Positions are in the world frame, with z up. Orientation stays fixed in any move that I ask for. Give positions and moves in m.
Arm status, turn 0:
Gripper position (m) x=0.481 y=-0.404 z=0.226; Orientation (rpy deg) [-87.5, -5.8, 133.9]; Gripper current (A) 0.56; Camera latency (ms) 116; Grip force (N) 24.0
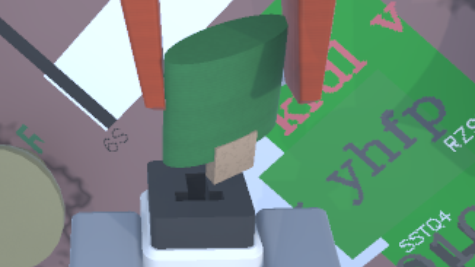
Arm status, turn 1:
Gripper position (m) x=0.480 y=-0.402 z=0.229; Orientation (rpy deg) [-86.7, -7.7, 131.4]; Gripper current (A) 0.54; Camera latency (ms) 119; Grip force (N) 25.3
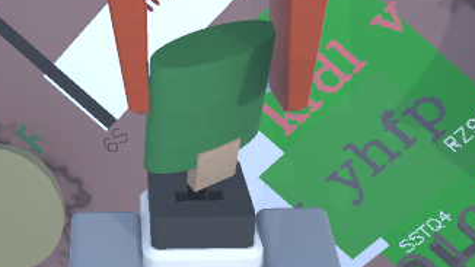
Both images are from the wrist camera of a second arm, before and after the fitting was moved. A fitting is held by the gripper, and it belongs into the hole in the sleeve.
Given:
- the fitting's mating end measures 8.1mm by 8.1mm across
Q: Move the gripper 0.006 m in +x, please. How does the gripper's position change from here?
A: x=0.006 y=0.000 z=0.000

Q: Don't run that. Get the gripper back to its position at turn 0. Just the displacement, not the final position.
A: x=0.001 y=-0.002 z=-0.003
